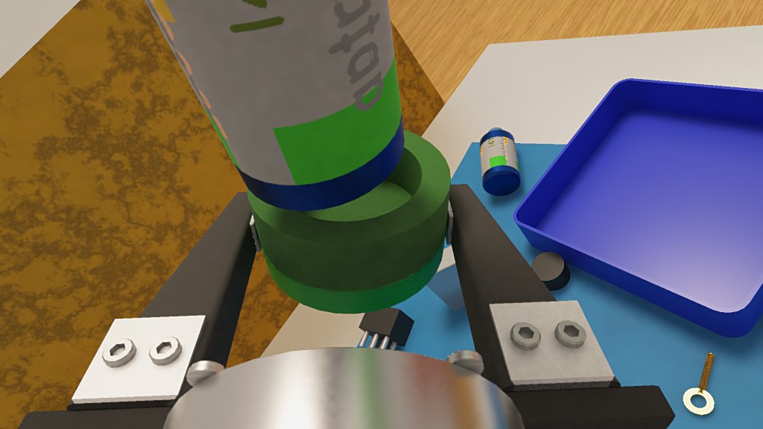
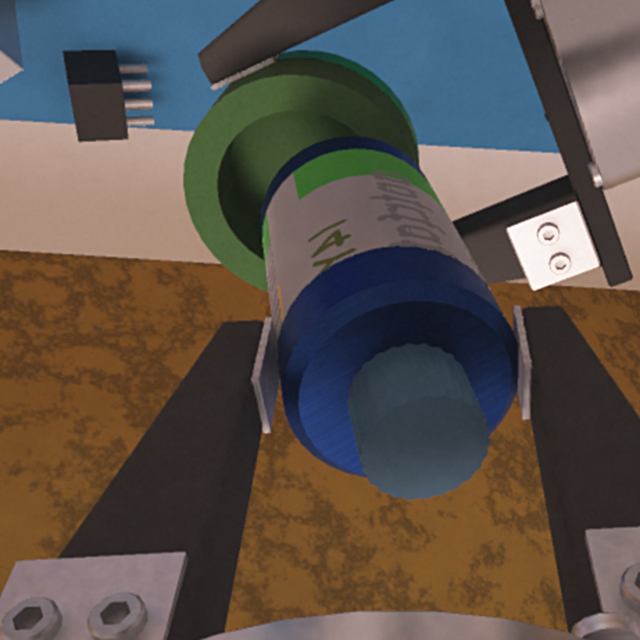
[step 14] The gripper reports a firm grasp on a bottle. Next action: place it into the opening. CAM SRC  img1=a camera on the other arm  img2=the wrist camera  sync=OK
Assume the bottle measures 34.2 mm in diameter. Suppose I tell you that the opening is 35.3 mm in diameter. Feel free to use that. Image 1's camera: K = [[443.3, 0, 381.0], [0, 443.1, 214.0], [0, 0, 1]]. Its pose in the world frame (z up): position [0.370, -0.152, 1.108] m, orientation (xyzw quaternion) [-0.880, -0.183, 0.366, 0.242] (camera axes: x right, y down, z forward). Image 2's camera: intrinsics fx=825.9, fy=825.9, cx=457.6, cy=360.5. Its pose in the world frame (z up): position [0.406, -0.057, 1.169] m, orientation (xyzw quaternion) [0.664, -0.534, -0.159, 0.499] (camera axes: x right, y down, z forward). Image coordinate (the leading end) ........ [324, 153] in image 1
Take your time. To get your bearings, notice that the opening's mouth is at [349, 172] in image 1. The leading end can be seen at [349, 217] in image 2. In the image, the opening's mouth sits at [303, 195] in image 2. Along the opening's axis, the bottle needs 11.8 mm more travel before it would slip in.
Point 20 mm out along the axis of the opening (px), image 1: [343, 96]
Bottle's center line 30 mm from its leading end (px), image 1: [279, 14]
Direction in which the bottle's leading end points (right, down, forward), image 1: [0.13, 0.63, 0.77]
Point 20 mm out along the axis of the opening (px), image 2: [291, 233]
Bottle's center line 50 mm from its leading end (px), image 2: [395, 355]
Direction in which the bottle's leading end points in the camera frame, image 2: [-0.24, -0.55, 0.80]
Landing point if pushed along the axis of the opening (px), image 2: [352, 196]
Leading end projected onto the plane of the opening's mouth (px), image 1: [329, 197]

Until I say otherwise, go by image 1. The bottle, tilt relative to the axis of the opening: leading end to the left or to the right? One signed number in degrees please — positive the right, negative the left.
8

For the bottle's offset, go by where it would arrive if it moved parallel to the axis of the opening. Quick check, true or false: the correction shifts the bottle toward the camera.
False

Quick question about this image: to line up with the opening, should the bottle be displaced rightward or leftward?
It should be displaced rightward.

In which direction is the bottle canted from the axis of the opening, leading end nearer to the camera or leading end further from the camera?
Further

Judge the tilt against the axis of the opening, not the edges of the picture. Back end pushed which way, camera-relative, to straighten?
Away from the camera.
